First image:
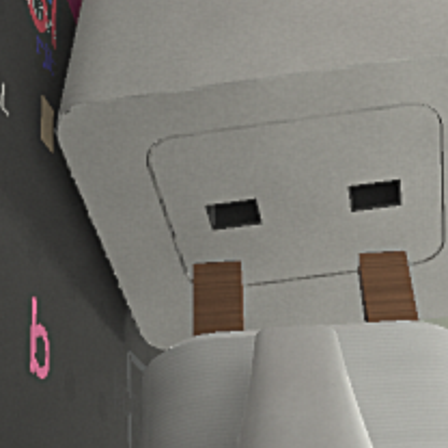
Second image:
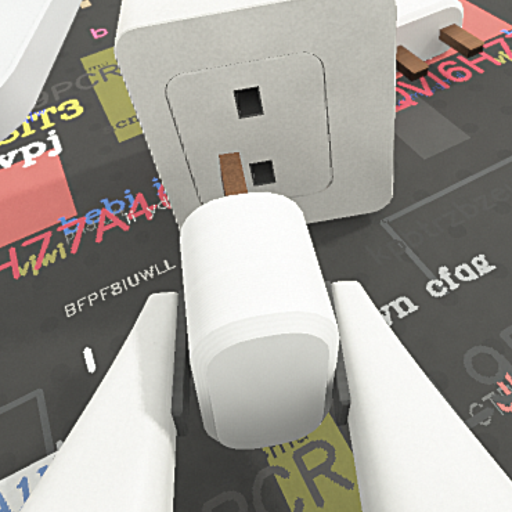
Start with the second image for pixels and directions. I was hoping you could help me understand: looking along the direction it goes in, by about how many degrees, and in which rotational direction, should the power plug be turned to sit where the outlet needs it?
6.7° counterclockwise

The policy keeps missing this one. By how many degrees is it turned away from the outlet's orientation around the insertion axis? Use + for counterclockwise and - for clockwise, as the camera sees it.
-6.7°

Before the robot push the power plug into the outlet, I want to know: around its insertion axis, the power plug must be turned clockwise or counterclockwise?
Counterclockwise

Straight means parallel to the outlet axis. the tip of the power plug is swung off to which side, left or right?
left

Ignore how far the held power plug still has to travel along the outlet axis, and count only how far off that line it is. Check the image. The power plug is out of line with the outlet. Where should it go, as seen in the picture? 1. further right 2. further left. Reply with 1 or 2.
1

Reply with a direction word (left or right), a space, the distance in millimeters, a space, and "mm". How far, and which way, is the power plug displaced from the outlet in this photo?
left 6.7 mm

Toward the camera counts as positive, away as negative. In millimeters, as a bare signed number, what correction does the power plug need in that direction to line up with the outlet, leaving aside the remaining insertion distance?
1.3
